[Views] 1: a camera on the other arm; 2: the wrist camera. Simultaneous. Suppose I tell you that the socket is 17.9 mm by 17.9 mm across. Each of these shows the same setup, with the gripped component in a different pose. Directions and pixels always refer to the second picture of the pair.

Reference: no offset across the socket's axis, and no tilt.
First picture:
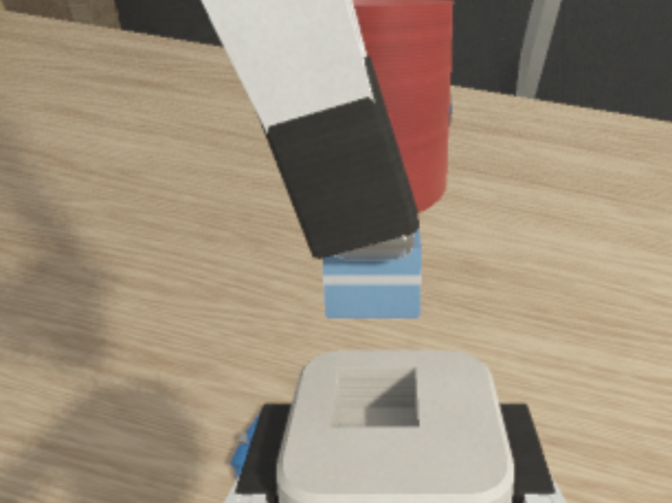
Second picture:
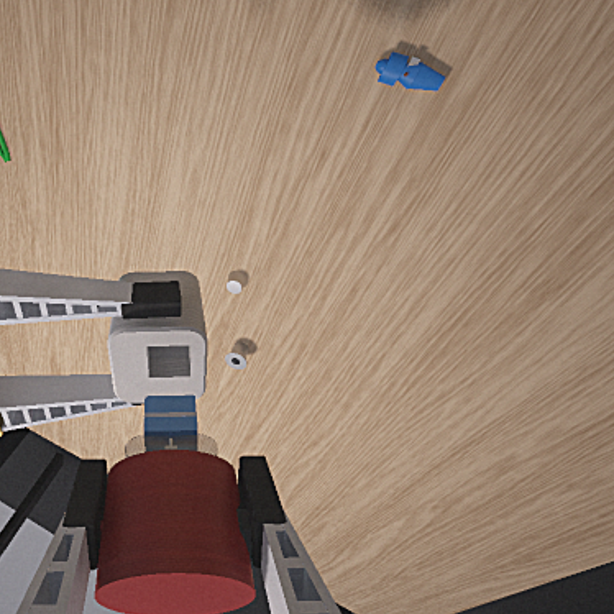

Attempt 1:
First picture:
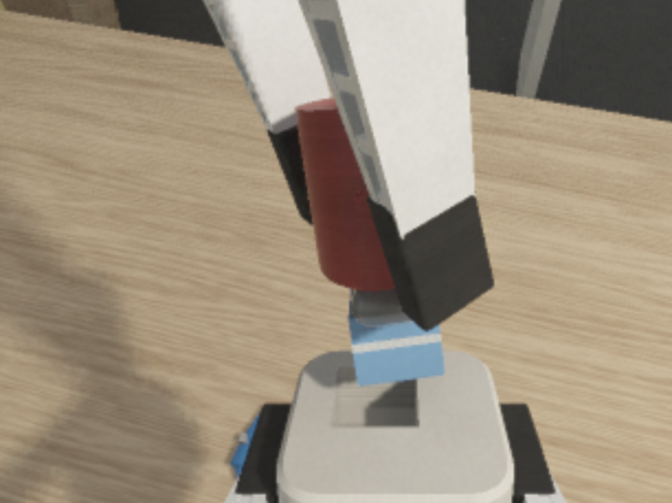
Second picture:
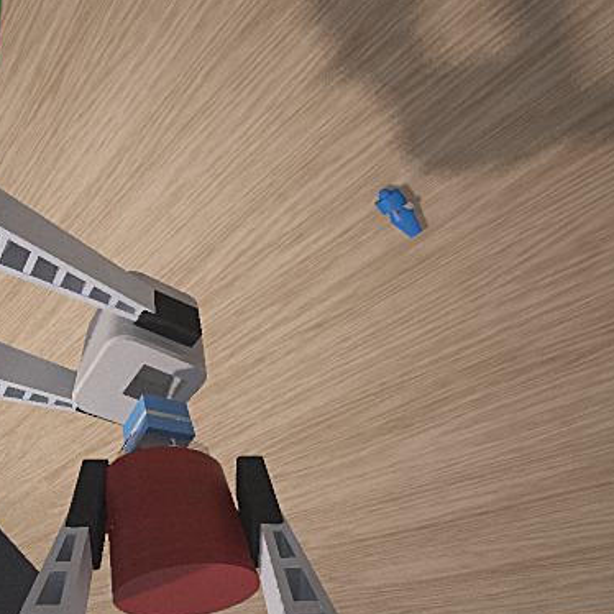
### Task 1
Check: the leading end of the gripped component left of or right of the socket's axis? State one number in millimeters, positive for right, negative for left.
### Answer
0

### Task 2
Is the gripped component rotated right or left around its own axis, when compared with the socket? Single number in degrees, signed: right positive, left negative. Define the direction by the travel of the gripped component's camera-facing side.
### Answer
-3

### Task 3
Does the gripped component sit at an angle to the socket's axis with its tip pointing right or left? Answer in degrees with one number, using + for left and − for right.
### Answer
10

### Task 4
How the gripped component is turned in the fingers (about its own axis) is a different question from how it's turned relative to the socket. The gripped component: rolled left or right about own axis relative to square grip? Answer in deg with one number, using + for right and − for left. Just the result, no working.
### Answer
28

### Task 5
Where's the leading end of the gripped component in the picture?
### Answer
[153, 413]
